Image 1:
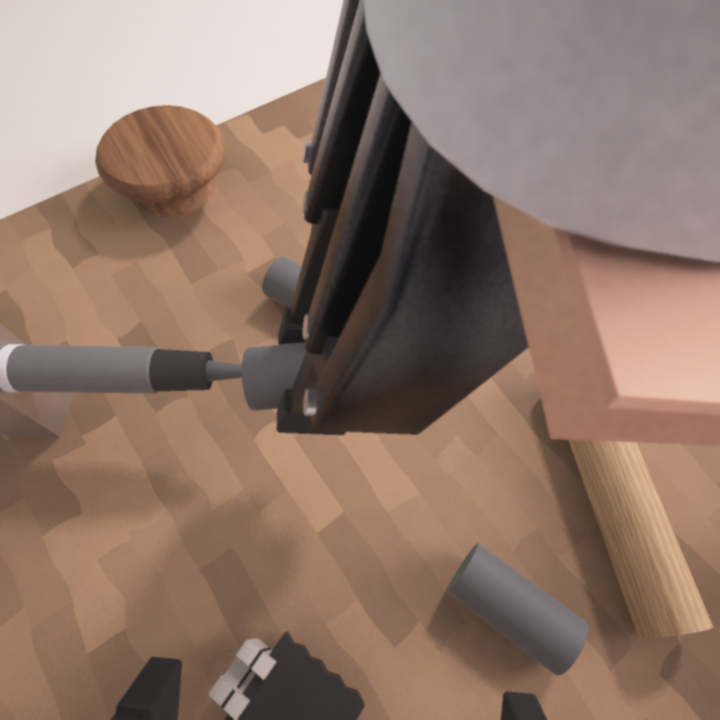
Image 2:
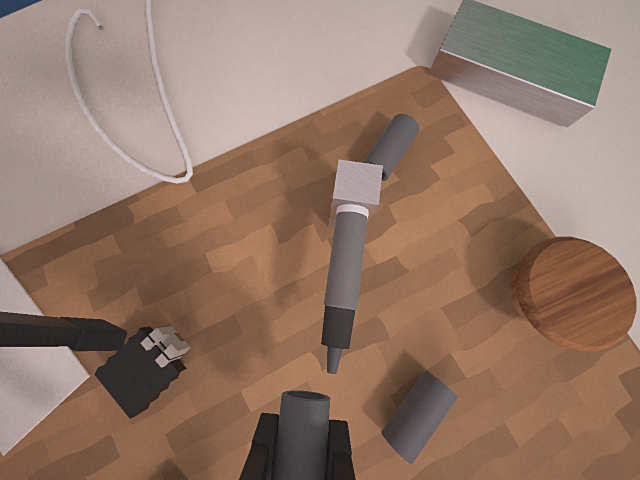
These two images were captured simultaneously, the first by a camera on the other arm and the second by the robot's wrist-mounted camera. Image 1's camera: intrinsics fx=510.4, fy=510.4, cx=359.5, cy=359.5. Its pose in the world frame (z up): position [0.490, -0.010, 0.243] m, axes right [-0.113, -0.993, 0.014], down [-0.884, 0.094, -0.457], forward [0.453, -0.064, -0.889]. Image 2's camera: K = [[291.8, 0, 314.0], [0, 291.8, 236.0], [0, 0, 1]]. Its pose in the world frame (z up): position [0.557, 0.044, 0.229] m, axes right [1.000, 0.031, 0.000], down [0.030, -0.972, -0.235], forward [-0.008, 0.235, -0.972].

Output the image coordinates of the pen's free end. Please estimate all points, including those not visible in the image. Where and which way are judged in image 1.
(242, 371)
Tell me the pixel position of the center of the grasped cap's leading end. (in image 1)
(250, 379)
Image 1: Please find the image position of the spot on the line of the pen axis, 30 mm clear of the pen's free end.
(335, 372)
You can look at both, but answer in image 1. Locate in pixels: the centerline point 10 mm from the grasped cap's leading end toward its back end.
(284, 376)
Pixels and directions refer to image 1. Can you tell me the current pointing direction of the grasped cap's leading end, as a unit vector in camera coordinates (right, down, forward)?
[-1.00, 0.09, 0.05]
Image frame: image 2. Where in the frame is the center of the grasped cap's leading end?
(306, 395)
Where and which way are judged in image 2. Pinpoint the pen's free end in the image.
(331, 372)
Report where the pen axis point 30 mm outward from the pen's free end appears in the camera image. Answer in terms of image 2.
(321, 451)
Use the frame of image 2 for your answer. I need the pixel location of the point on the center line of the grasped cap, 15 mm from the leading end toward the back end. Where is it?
(302, 441)
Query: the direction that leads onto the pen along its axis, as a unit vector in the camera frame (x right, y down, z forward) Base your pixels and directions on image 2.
[0.15, -0.96, 0.23]
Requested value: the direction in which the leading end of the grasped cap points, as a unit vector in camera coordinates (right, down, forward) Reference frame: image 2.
[0.09, -0.94, 0.33]
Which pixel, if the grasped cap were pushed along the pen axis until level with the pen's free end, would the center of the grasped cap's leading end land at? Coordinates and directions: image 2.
(308, 377)
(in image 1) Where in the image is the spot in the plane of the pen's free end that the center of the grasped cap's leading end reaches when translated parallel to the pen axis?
(228, 378)
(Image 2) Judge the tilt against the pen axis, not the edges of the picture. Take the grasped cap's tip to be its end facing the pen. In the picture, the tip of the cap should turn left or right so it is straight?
right
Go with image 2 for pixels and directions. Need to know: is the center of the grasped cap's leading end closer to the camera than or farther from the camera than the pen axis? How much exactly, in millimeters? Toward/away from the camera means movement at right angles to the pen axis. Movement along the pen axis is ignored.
15.6 mm closer
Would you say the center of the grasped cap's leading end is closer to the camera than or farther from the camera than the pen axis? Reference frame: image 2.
Closer
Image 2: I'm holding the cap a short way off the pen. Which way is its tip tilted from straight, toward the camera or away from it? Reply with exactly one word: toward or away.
away
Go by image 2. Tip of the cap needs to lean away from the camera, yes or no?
No
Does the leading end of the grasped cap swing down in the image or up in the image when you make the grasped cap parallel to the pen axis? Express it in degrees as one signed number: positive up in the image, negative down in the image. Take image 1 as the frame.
5.6
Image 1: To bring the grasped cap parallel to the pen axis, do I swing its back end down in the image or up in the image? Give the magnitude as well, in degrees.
5.6° down
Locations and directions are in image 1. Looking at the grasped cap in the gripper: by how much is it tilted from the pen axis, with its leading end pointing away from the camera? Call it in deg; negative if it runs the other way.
3.4
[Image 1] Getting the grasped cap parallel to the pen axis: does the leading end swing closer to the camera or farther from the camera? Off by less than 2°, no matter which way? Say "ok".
Closer
